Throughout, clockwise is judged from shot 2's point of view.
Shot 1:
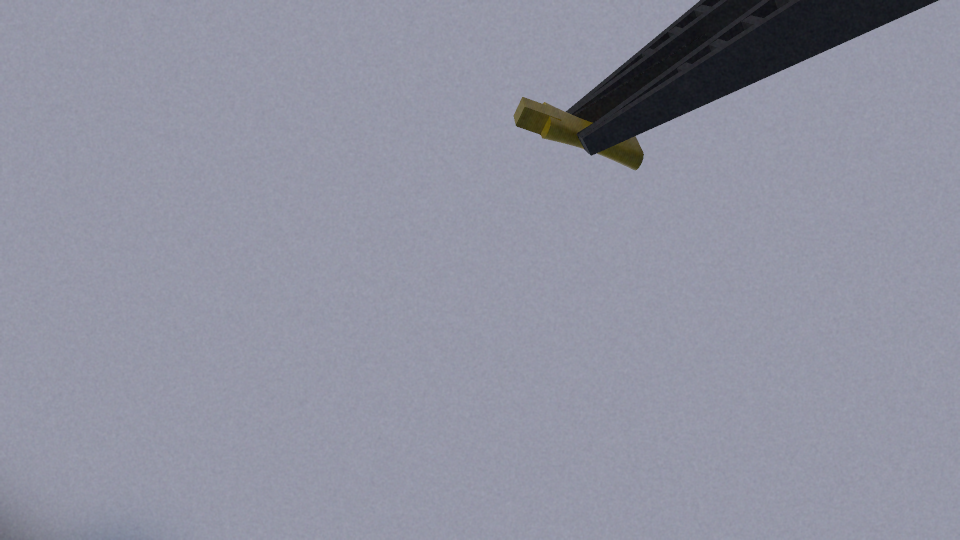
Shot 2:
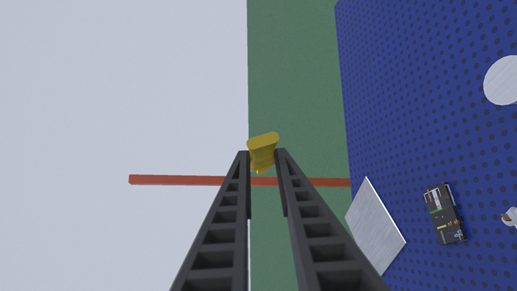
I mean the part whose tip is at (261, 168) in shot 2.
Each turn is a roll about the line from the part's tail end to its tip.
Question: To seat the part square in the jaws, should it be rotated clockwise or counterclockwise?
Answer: clockwise
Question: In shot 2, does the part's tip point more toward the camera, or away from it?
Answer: away
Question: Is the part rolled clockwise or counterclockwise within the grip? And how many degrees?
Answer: 15.3° counterclockwise
